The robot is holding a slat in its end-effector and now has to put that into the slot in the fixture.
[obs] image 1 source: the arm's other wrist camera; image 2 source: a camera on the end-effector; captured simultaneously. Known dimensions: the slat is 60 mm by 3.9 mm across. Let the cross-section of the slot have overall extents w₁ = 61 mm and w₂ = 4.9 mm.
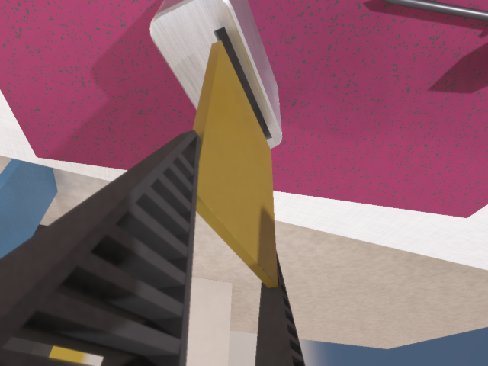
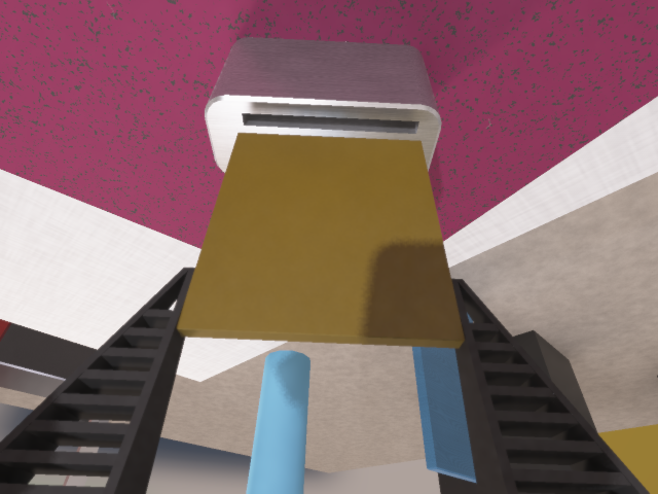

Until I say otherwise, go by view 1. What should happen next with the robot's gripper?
It's lined up and straight, so slide it straight in.
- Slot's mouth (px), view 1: (247, 93)
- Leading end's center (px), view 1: (246, 105)
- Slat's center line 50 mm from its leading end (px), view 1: (243, 194)
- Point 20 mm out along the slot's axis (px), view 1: (246, 119)
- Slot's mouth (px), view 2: (330, 123)
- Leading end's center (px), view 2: (329, 141)
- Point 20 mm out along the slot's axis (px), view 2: (328, 159)
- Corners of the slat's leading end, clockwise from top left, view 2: (238, 131), (421, 140), (418, 150), (239, 141)
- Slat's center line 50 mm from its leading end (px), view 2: (324, 260)
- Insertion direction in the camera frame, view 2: [0.03, -0.77, 0.64]
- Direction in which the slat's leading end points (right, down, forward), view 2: [0.03, -0.77, 0.64]
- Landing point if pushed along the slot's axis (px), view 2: (330, 124)
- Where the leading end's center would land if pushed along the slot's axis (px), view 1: (246, 93)
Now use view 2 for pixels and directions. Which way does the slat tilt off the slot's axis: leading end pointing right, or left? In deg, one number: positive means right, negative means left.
0
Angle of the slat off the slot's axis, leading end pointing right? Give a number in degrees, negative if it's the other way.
0
